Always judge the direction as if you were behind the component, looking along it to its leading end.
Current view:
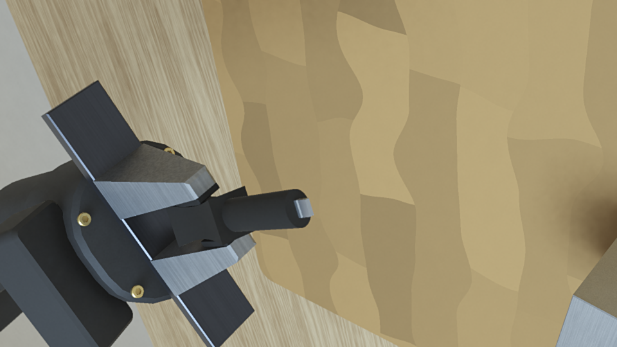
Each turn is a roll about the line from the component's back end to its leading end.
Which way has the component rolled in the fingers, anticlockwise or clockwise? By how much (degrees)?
17° anticlockwise
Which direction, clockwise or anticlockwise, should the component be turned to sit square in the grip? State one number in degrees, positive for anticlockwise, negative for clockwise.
-17
